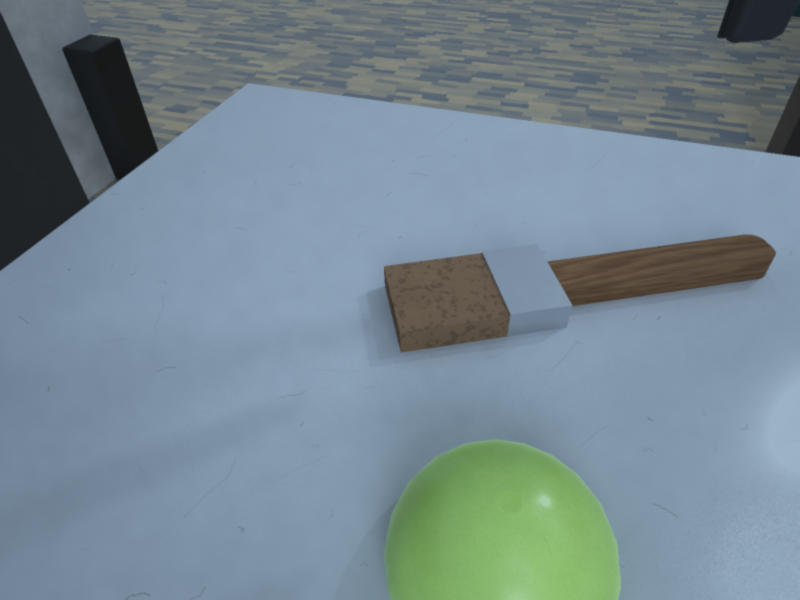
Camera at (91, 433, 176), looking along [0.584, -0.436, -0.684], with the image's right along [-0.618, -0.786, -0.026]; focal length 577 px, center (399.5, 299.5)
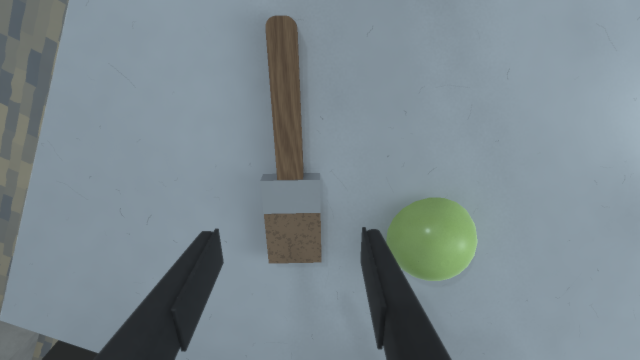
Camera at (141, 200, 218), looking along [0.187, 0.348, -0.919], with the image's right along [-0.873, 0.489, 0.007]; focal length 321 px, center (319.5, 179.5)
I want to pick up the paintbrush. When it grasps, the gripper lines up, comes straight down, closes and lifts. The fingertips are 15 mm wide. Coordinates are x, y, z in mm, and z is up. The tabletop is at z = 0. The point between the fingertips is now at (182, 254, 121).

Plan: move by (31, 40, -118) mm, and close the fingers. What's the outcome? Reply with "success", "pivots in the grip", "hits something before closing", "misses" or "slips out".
success
